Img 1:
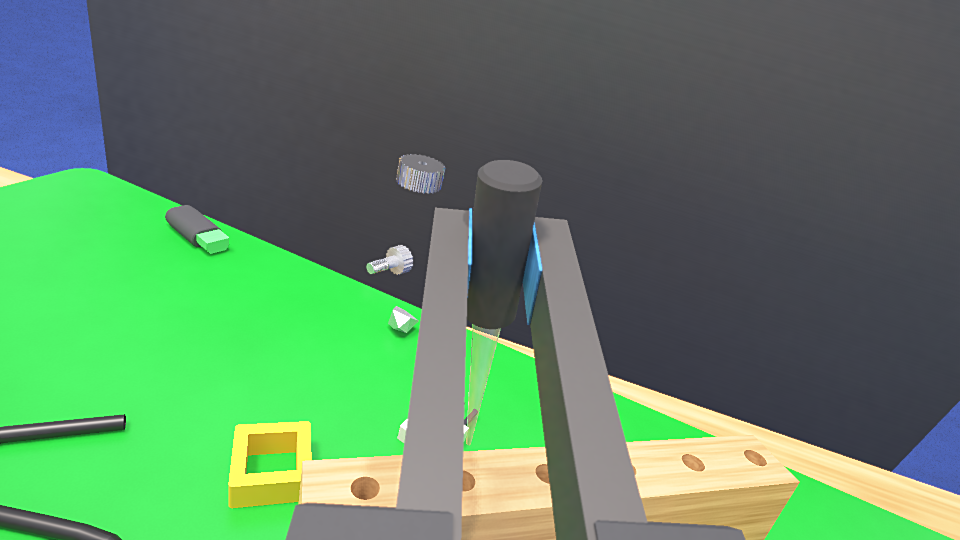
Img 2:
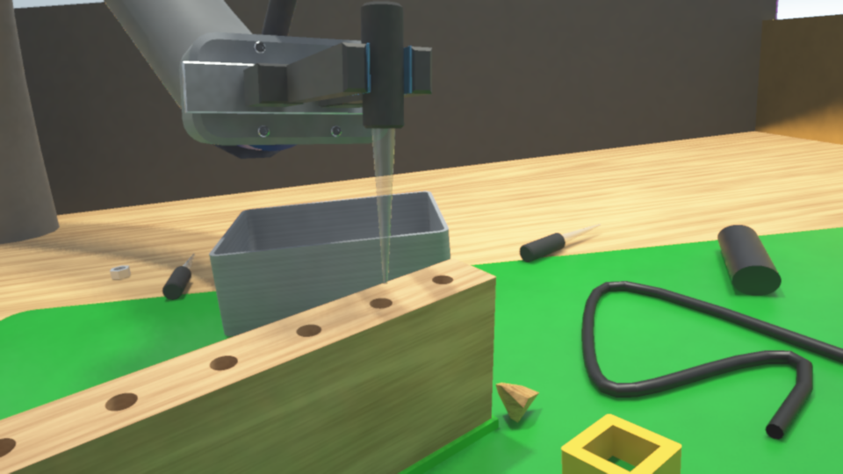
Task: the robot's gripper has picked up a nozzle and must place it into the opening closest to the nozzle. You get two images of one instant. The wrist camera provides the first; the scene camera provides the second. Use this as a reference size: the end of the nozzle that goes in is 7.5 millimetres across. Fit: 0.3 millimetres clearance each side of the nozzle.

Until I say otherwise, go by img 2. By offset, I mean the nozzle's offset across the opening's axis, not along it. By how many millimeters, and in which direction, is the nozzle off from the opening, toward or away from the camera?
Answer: 5 mm toward the camera
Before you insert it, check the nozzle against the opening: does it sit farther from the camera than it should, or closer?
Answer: Closer
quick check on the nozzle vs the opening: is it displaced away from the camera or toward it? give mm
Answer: toward the camera, 5 mm
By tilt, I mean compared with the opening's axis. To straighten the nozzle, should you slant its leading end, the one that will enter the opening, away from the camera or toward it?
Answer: away
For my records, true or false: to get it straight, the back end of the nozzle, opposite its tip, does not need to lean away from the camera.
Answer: True
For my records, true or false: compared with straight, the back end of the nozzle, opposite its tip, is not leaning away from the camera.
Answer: False
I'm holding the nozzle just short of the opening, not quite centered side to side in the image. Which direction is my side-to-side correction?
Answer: Leftward.
